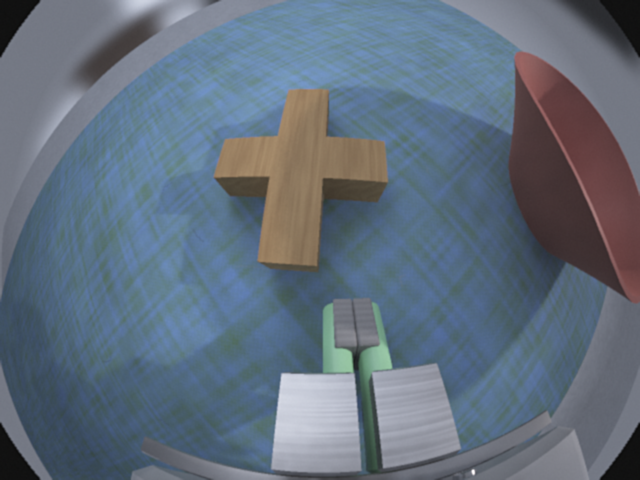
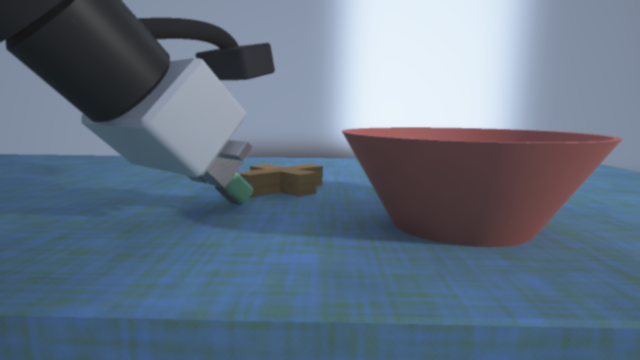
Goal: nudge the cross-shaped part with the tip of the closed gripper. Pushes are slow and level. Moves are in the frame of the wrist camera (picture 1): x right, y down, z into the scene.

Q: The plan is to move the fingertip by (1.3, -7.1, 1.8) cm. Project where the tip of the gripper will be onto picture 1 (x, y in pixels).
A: (371, 157)

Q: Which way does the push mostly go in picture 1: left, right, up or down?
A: up

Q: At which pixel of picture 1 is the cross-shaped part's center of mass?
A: (301, 167)

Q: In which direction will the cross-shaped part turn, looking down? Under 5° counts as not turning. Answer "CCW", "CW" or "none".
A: CCW

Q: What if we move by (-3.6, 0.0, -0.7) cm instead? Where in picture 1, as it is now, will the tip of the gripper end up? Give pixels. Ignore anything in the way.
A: (257, 318)

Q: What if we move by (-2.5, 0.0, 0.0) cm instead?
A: (287, 314)

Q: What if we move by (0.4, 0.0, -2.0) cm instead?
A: (371, 332)
